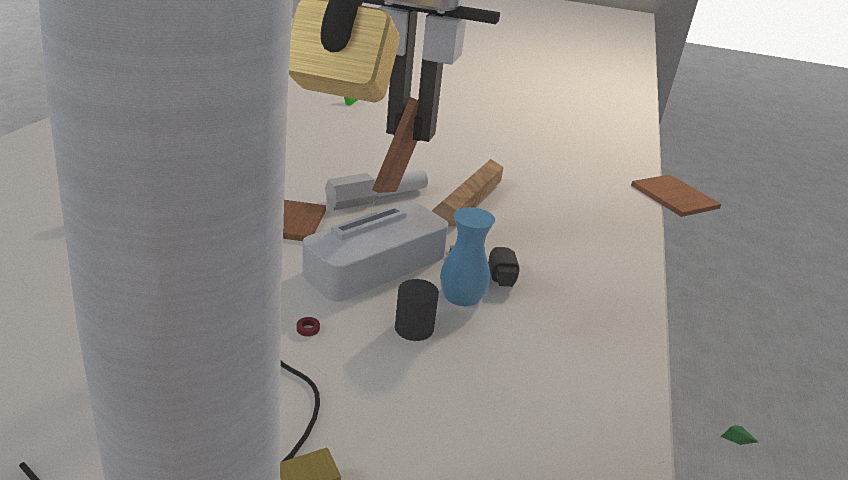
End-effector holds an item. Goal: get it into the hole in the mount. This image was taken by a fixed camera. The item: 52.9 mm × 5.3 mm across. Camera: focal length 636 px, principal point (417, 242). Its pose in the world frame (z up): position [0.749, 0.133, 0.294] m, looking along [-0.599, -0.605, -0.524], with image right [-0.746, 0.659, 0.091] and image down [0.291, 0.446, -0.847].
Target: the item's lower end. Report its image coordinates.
(384, 191)

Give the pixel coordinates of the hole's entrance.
(370, 219)

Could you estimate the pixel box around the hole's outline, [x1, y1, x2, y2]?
[337, 208, 400, 231]

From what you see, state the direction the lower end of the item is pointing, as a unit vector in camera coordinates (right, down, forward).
[-0.39, 0.91, 0.16]

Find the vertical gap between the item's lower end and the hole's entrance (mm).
23

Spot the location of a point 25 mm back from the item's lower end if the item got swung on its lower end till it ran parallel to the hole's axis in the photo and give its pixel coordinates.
(387, 159)

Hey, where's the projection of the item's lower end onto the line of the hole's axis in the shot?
(371, 191)

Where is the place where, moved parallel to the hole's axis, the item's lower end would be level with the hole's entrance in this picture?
(382, 218)

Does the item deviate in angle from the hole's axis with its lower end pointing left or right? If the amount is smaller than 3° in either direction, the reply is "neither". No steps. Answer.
left

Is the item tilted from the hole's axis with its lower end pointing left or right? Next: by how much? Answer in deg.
19° left

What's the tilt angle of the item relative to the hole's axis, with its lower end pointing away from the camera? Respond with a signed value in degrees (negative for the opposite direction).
-20

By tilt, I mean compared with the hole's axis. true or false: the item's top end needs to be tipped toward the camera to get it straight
true

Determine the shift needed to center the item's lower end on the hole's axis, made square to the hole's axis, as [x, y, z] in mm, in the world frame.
[8.5, -4.4, 0.0]

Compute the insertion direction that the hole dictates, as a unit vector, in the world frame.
[0.00, 0.00, -1.00]

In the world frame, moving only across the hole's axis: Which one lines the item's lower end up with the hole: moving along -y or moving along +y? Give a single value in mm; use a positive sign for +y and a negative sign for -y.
-4

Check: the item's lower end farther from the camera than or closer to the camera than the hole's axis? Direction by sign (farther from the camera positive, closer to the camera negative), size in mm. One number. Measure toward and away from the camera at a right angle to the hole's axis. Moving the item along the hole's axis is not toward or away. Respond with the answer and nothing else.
+2

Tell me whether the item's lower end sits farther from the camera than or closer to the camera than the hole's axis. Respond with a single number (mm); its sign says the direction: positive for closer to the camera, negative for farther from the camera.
-2

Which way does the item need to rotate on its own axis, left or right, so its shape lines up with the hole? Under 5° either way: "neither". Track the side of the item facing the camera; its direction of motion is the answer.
left

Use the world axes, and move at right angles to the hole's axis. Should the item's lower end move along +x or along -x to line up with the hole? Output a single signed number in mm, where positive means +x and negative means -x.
+9
